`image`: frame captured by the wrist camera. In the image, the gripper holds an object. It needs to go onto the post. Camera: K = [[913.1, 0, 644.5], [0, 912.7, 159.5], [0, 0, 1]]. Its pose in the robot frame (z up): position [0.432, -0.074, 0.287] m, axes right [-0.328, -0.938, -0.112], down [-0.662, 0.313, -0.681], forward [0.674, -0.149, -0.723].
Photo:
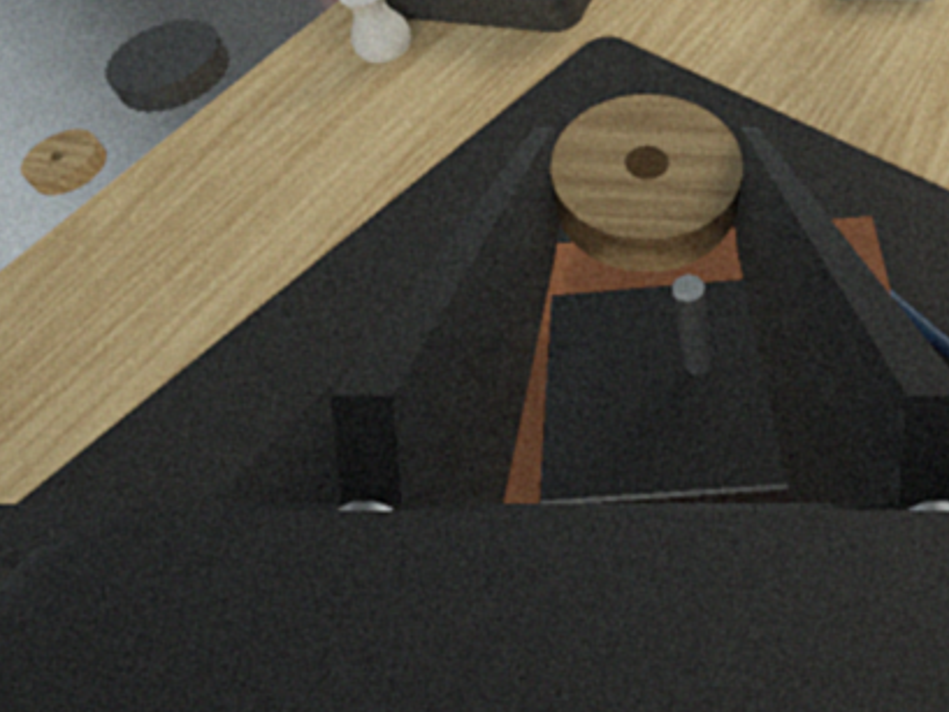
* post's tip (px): [688, 288]
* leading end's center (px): [646, 196]
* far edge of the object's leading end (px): [638, 130]
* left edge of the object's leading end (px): [555, 204]
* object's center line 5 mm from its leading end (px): [646, 178]
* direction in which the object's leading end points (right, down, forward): [0.00, 0.66, 0.75]
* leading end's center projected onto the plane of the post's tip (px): [663, 296]
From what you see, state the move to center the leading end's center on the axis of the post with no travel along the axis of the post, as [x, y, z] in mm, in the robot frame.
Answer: [-0.2, -5.3, 0.0]
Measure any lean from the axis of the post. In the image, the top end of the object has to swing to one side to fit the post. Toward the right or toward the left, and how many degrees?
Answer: Toward the left, 6°
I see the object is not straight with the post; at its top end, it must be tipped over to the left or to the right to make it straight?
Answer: It must be tipped to the left.
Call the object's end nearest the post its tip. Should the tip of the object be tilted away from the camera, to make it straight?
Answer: No
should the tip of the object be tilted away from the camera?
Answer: no
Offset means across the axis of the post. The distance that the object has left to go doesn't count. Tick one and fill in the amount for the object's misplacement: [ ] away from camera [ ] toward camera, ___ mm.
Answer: Toward camera, 1.1 mm
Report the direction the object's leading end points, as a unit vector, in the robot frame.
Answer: [0.07, 0.09, -0.99]
